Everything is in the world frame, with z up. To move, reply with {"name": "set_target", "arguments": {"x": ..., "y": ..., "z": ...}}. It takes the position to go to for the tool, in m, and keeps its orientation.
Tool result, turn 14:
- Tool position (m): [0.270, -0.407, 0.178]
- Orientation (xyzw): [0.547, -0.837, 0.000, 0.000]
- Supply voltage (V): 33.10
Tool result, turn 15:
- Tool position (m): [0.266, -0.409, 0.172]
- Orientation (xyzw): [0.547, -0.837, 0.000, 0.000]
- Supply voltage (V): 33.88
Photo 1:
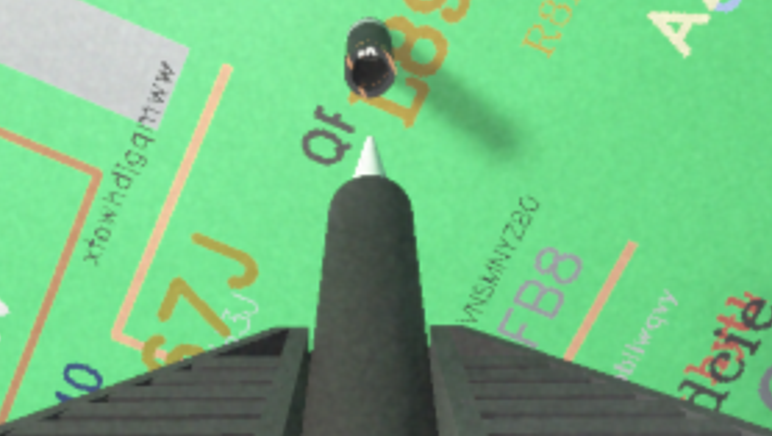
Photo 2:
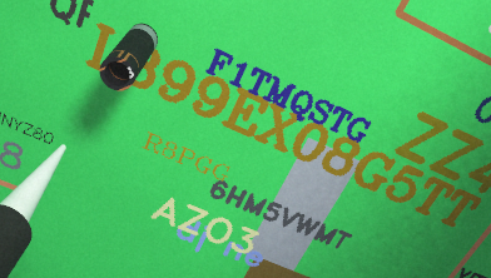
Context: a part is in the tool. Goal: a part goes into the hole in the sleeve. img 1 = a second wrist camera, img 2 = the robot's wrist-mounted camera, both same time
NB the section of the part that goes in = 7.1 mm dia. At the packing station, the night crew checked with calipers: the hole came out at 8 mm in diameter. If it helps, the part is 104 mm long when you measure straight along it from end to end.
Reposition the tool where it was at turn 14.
{"name": "set_target", "arguments": {"x": 0.270, "y": -0.407, "z": 0.178}}

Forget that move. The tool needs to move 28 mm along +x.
{"name": "set_target", "arguments": {"x": 0.294, "y": -0.409, "z": 0.172}}
